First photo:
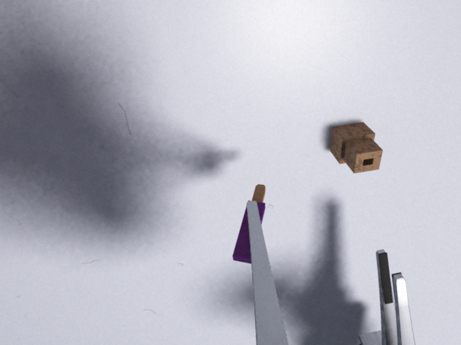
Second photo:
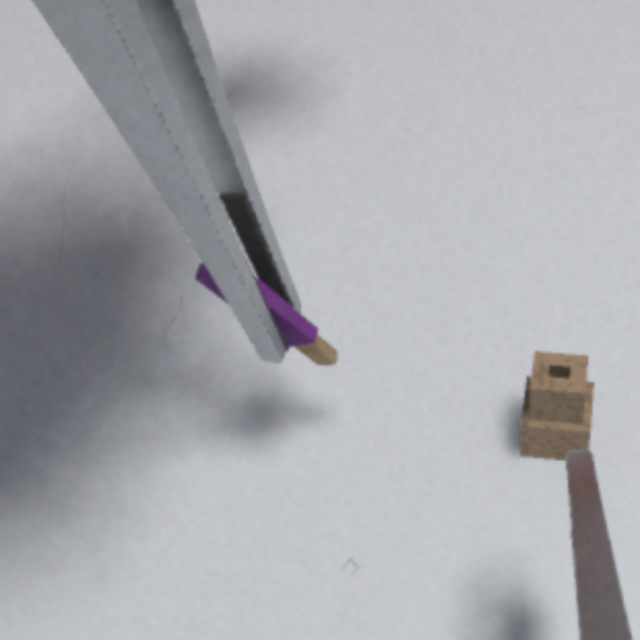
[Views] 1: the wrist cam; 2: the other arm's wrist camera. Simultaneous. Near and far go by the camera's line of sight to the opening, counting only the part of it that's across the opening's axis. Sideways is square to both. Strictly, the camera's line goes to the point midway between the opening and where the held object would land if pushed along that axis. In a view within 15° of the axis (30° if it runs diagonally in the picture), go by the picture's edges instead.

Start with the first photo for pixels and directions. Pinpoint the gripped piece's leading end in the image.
[261, 185]
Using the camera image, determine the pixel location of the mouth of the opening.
[368, 162]
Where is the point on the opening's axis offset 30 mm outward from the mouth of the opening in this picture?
[403, 203]
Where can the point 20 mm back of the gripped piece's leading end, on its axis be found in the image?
[252, 221]
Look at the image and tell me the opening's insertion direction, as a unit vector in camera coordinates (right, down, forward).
[-0.13, -0.57, 0.81]
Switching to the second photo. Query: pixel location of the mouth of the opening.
[559, 371]
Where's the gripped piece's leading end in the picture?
[332, 361]
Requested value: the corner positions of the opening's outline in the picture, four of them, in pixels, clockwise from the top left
[549, 364], [571, 366], [569, 378], [547, 376]
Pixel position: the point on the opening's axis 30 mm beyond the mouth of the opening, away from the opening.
[564, 275]
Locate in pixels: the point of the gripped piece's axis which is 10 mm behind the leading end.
[304, 340]
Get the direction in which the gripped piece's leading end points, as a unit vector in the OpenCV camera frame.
[0.41, 0.44, 0.80]
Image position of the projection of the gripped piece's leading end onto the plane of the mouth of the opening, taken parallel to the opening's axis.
[332, 363]
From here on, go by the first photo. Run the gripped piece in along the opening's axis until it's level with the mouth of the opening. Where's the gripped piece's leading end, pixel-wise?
[261, 184]
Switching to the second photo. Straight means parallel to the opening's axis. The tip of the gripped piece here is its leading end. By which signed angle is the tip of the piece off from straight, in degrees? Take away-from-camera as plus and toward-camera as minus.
+6°
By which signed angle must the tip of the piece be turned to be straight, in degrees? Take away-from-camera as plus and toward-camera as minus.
-6°
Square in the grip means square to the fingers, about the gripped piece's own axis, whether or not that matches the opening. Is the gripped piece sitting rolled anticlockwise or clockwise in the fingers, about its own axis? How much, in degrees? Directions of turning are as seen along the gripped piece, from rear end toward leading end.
Hard to tell from this view: probably between 12° clockwise and 19° anticlockwise. I'd look again from closer, or from another side.
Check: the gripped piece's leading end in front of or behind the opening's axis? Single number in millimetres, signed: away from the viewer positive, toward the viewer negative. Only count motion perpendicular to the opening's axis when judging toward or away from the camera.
9.6
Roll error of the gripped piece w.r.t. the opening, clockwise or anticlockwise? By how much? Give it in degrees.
Unclear from this view: somewhere between 19° clockwise and 12° anticlockwise. A closer look or another angle would help.
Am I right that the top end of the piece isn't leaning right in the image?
Yes
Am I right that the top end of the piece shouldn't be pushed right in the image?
No
